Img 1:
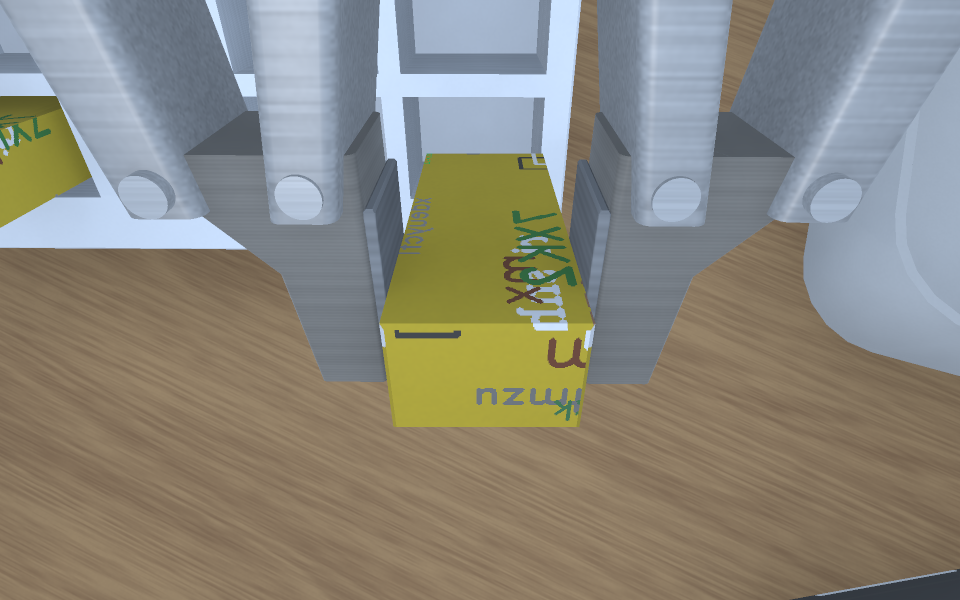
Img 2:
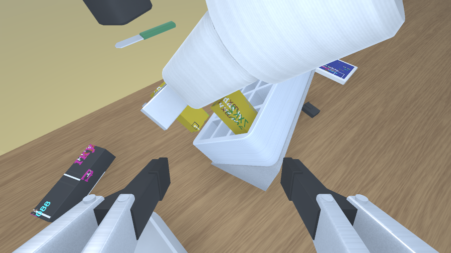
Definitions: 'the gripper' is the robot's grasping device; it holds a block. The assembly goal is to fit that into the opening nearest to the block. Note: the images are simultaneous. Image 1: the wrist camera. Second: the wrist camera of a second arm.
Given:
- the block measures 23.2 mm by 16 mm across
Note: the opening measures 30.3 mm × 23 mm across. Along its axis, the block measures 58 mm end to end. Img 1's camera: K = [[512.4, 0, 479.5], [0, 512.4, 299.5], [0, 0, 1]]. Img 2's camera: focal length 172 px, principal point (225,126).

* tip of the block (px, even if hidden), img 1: (484,190)
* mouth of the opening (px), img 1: (473,151)
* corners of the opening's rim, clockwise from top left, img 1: (402,96), (544,97), (538,199), (410,199)
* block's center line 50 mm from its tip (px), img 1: (486,337)
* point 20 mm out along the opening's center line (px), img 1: (471,183)
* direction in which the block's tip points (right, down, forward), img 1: [0.00, -0.56, 0.83]
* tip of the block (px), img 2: (200,124)
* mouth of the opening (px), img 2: (211,129)
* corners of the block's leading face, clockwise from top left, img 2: (202,118), (209,116), (198,131), (192,132)
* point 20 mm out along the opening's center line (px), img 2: (198,117)
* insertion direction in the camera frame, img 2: [0.64, 0.66, 0.39]
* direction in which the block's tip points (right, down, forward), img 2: [0.64, 0.66, 0.39]
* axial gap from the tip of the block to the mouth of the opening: 12.0 mm
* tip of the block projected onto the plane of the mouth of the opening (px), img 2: (207,131)
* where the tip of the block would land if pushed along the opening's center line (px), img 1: (484,170)
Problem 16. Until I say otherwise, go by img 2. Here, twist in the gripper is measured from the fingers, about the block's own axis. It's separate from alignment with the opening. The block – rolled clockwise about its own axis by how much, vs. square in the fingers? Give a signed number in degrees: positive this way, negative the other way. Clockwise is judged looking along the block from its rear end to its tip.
0.0
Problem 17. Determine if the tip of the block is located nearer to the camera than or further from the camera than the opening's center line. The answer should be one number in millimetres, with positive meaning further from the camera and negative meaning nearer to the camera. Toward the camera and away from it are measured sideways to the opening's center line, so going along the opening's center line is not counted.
2.8
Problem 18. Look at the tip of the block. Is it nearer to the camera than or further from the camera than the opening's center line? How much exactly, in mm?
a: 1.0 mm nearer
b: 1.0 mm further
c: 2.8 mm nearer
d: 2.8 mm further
d
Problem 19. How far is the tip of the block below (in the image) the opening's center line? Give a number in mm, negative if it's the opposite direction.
4.3
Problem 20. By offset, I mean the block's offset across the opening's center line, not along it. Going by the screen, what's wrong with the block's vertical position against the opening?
It's low
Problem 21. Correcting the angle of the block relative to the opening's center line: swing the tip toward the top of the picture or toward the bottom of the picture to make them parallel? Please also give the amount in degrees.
down, 0.5°
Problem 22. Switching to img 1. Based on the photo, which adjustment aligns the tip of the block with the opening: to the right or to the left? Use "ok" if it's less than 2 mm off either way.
left
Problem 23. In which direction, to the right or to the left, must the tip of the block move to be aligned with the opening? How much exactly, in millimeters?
left, 2.7 mm
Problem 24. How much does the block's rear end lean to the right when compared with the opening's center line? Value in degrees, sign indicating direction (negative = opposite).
0.6
